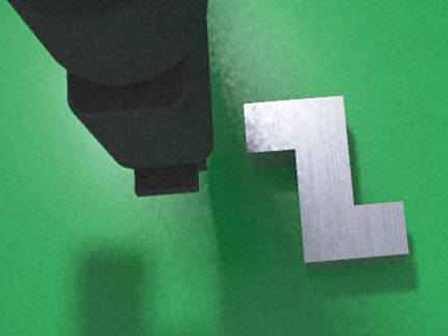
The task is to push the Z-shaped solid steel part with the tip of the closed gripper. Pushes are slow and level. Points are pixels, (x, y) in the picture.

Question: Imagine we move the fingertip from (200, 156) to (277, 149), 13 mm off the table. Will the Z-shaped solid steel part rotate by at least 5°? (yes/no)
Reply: yes
